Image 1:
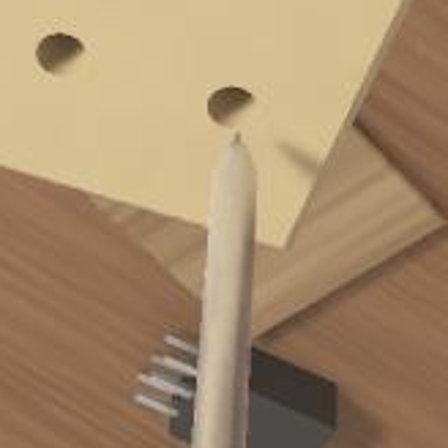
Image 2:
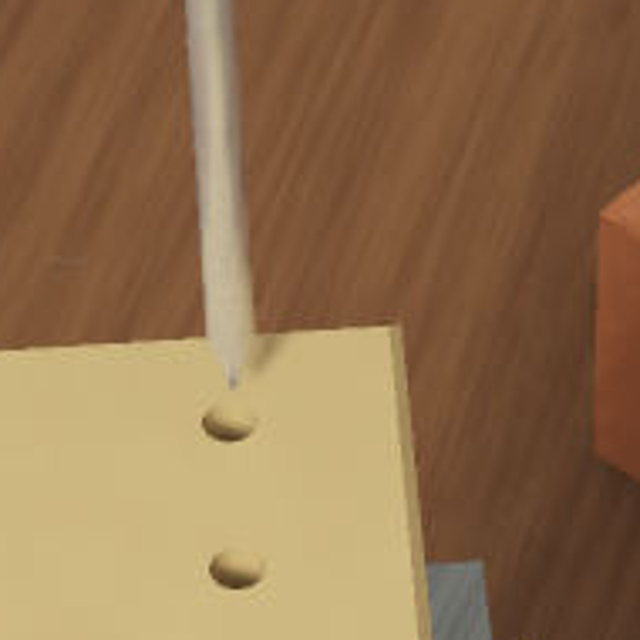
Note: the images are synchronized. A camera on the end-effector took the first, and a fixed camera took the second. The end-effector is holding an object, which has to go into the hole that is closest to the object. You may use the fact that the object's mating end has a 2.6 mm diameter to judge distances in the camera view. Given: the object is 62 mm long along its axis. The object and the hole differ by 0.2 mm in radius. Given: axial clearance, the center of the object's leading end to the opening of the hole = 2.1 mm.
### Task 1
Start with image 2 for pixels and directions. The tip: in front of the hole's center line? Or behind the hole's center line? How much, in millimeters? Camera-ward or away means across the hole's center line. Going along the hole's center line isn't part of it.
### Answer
0.6 mm behind
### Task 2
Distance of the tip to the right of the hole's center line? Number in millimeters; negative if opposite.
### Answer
0.3
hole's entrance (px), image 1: (232, 107)
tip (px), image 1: (238, 135)
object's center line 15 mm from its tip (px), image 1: (227, 308)
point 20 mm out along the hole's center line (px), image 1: (216, 339)
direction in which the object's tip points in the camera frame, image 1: [0.05, -0.61, 0.79]
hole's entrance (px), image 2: (229, 422)
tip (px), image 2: (233, 386)
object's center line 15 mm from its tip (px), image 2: (221, 180)
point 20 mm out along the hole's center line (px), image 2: (213, 146)
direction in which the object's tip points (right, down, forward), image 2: [-0.03, 0.75, 0.67]
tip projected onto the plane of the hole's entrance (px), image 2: (235, 414)
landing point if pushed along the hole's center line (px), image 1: (239, 114)
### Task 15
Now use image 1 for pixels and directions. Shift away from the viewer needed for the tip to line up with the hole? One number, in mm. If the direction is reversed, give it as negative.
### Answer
-0.5
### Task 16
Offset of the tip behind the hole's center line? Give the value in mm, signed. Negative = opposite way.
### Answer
0.5
